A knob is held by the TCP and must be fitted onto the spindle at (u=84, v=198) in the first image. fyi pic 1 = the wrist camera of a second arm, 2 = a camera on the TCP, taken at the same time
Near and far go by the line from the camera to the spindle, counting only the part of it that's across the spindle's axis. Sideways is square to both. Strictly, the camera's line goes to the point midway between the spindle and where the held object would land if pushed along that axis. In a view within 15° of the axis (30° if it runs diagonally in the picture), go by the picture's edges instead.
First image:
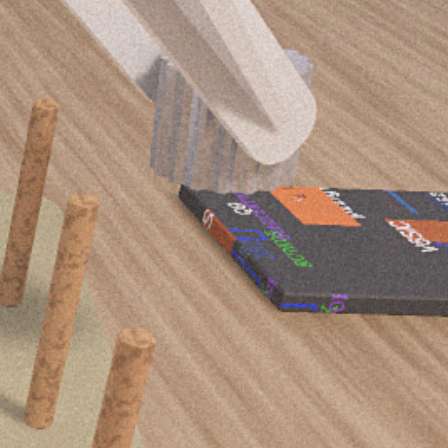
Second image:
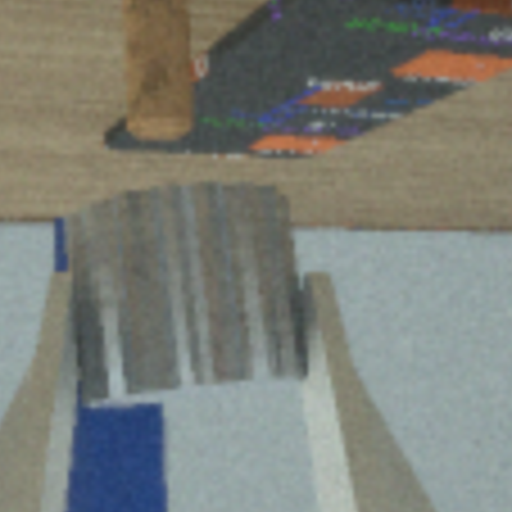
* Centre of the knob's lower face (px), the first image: (221, 169)
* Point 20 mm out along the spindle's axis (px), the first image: (105, 98)
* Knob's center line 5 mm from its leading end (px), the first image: (224, 145)
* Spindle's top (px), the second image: (160, 133)
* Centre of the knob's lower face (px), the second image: (176, 212)
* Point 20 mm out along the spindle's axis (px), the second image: (168, 355)
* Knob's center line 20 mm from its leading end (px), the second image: (194, 372)
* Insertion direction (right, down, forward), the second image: [-0.04, -1.00, 0.05]
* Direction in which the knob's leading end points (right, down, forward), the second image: [-0.11, -0.99, 0.13]
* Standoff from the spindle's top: 2 mm
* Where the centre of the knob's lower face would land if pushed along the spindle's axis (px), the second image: (175, 199)
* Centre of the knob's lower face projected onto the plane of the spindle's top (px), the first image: (219, 176)
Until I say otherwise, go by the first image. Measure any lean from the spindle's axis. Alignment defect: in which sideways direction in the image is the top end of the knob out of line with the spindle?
Left
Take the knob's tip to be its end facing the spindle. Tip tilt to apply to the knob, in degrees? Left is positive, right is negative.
+6°
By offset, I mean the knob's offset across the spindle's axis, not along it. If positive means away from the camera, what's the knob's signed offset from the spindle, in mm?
+25 mm
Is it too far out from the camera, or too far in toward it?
Too far out from the camera, 25 mm.
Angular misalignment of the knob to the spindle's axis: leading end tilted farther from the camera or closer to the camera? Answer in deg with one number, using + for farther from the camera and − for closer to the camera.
0
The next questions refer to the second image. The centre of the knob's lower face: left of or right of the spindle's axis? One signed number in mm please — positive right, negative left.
1
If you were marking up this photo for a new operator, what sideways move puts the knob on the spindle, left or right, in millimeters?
Left, 1 mm
